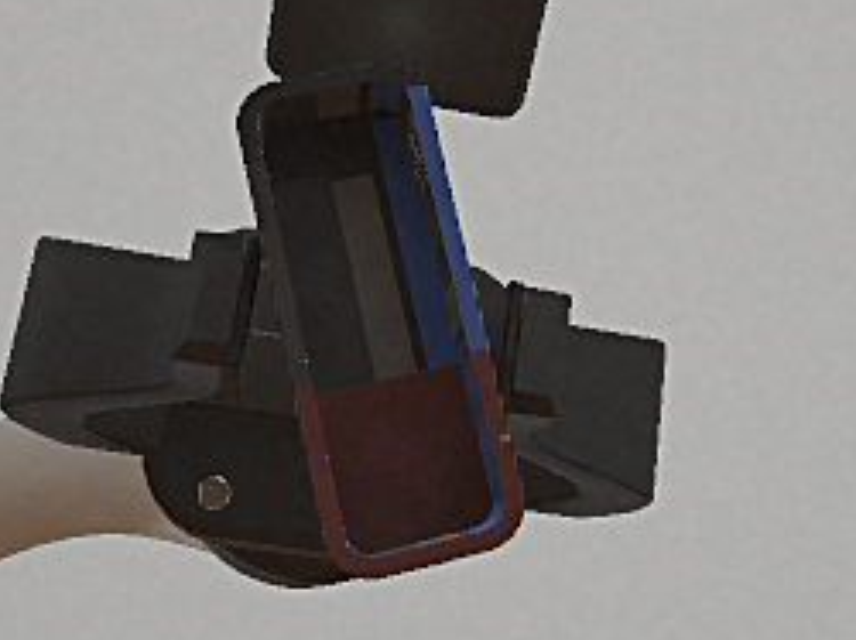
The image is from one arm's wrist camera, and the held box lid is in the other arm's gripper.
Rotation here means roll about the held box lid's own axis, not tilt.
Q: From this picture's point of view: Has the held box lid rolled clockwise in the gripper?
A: no
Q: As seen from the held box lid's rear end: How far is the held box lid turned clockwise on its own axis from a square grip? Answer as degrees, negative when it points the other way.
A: +22
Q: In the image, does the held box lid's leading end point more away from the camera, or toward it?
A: toward
